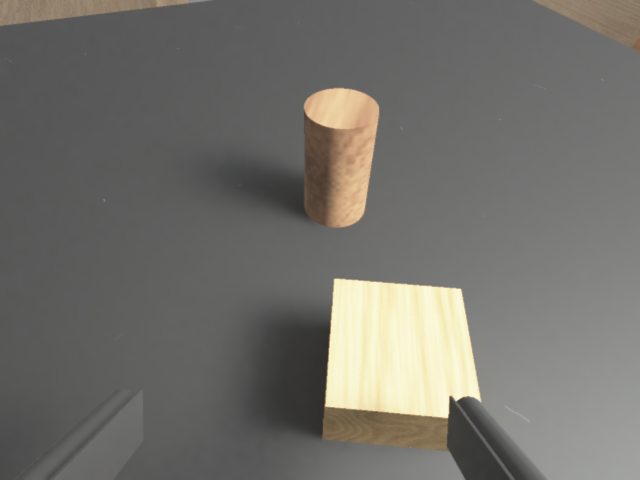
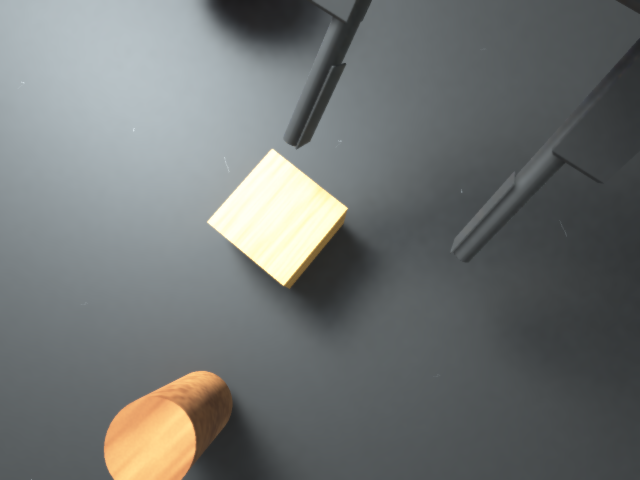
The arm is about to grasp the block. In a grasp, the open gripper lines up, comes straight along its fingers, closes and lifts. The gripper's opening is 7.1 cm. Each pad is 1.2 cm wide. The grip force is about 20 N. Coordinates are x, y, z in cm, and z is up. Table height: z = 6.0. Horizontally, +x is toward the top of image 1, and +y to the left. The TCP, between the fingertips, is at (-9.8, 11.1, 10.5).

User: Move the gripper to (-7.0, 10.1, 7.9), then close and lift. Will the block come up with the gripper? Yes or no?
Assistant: No

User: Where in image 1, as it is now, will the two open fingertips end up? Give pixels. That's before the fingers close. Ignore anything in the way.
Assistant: (221, 354) and (437, 358)

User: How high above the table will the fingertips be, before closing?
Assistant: 1.9 cm
